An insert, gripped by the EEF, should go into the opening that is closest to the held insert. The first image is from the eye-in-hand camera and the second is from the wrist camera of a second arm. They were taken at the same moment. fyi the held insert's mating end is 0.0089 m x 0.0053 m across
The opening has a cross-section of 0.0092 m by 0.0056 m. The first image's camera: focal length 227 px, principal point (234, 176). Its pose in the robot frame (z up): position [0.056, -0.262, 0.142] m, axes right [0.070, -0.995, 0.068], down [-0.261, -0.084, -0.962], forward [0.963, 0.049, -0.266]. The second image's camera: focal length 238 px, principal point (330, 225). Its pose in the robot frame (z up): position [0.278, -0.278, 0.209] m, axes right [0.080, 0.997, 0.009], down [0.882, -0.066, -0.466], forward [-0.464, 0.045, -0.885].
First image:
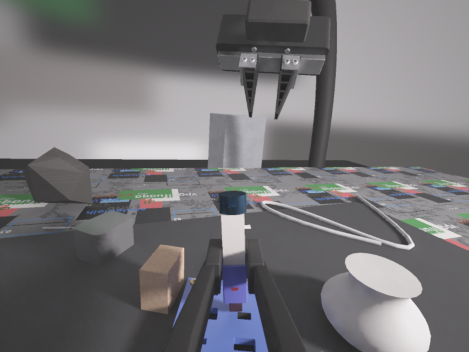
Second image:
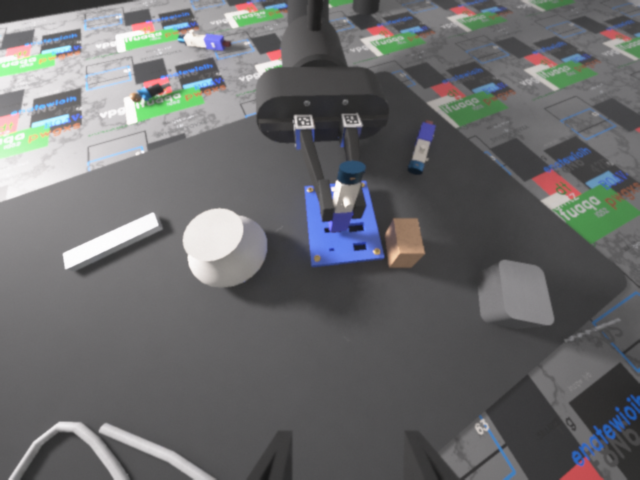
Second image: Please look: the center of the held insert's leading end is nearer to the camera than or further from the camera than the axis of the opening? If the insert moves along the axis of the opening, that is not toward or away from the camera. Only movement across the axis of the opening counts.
Nearer
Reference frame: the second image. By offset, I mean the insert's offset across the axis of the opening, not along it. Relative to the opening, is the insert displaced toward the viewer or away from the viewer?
Toward the viewer
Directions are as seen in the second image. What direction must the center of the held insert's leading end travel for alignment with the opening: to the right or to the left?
Left
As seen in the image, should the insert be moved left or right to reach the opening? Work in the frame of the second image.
Left
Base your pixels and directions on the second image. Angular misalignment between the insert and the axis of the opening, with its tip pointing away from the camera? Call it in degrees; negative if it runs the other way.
-1
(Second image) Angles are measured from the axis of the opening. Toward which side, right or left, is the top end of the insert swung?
right
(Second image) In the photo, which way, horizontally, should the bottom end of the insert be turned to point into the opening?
Right
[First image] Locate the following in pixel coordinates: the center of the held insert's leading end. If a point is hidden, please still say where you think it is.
(235, 308)
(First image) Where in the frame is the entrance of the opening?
(244, 315)
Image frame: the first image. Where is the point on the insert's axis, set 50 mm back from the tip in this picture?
(233, 243)
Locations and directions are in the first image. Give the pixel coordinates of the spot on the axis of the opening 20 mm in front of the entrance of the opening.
(246, 291)
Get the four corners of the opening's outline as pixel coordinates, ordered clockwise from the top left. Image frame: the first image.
(237, 311), (251, 312), (251, 320), (237, 319)
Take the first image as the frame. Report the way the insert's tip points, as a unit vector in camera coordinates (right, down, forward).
[0.03, 0.96, 0.27]
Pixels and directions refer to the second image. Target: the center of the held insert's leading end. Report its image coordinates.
(335, 230)
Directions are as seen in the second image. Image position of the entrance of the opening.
(329, 230)
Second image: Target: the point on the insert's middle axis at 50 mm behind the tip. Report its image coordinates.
(344, 198)
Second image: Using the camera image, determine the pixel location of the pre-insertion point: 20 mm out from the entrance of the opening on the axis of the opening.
(329, 219)
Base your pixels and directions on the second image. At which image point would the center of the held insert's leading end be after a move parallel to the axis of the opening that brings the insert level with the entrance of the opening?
(335, 231)
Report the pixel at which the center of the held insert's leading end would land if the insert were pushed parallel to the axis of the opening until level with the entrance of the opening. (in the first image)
(235, 312)
